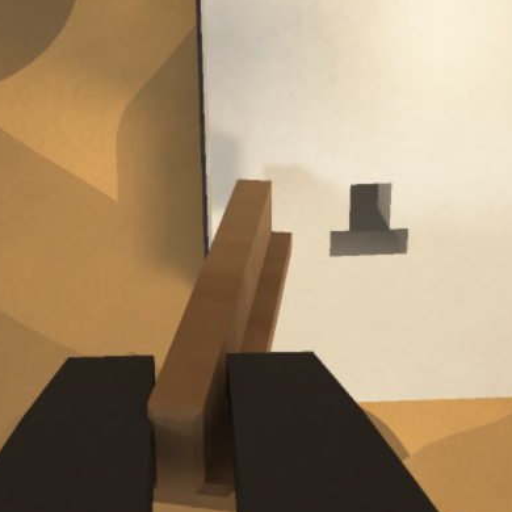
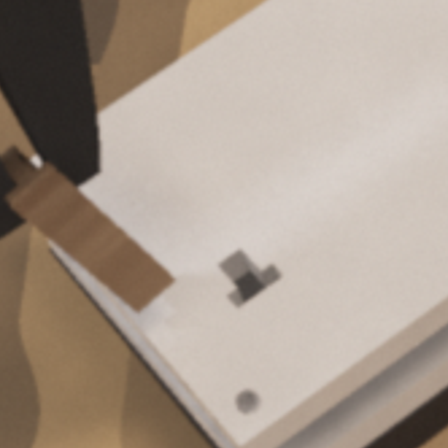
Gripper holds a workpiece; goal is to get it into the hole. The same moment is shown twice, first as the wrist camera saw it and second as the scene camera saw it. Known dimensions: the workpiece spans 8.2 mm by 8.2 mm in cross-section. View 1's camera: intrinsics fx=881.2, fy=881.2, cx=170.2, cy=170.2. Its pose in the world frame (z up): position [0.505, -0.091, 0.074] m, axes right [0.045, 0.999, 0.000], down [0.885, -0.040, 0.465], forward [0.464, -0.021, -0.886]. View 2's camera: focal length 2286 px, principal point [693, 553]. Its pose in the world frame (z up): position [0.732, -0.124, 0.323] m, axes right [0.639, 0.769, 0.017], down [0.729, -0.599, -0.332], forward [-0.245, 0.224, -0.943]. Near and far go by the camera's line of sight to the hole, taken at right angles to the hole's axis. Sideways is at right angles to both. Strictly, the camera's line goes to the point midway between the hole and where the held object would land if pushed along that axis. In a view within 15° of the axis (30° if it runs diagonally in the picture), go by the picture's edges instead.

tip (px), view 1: [255, 212]
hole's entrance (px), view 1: [369, 219]
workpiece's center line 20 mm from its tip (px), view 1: [226, 302]
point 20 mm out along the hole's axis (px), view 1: [411, 302]
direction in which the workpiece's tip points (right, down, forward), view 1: [0.22, -0.36, 0.91]
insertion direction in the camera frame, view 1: [0.01, -0.35, 0.94]
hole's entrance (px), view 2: [244, 274]
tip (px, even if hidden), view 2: [145, 281]
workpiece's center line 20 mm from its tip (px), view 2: [86, 230]
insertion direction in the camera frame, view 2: [0.06, 0.42, 0.91]
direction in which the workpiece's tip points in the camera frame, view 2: [0.22, 0.28, 0.94]
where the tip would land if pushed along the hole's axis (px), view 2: [157, 305]
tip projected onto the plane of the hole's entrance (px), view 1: [250, 188]
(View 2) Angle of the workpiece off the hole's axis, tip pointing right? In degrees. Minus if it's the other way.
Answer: 12
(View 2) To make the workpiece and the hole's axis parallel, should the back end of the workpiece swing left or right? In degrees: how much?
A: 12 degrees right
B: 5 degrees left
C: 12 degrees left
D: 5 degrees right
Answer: A
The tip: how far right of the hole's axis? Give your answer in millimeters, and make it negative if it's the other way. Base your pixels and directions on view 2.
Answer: -14.9
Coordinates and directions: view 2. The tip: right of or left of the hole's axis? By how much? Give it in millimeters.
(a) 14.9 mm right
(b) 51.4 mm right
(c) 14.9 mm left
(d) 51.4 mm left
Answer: c
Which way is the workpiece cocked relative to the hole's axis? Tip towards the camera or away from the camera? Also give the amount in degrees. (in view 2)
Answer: 3 degrees away
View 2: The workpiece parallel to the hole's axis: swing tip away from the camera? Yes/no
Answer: no
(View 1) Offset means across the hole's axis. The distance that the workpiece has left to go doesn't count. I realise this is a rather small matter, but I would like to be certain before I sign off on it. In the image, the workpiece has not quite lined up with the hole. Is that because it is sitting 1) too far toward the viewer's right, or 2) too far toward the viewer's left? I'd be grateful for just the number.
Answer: 2
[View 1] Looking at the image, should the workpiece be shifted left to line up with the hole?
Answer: No
